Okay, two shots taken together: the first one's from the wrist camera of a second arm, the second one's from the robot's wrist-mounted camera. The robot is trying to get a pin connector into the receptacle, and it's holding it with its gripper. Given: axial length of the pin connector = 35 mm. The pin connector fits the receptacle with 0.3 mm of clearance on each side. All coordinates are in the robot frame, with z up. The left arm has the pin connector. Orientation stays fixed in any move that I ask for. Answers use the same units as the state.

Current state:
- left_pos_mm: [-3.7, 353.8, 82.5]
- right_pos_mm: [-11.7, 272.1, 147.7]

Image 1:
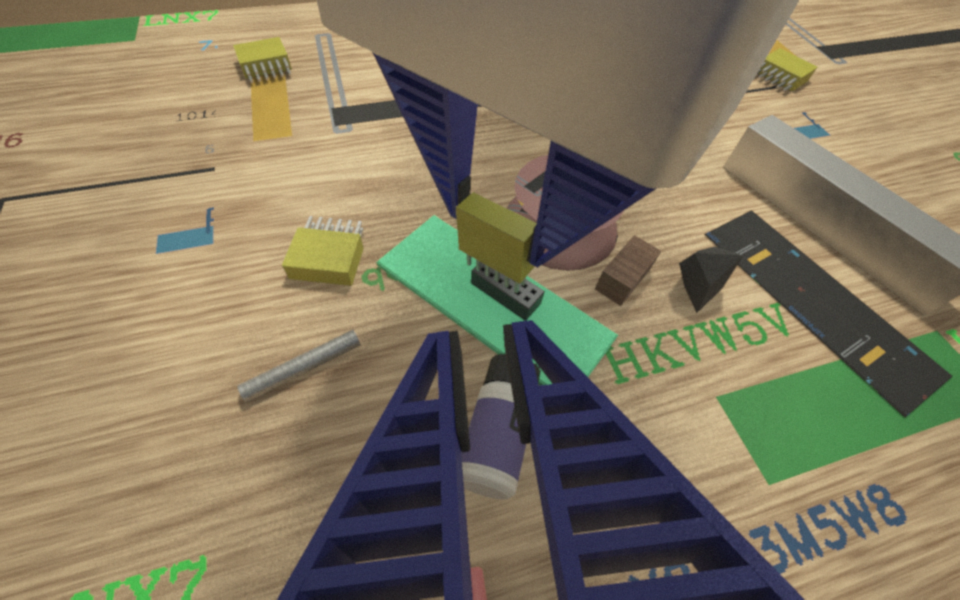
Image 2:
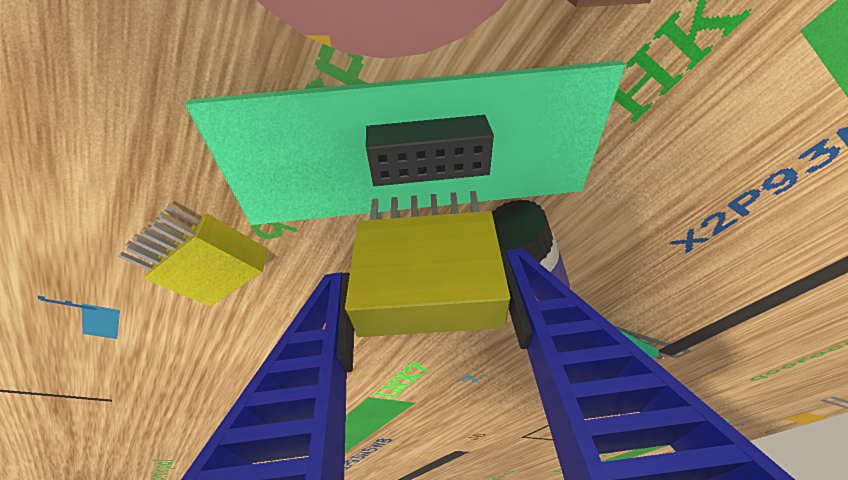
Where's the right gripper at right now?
[-11.7, 272.1, 147.7]
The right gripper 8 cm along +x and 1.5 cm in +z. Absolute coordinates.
[68.3, 272.1, 162.7]
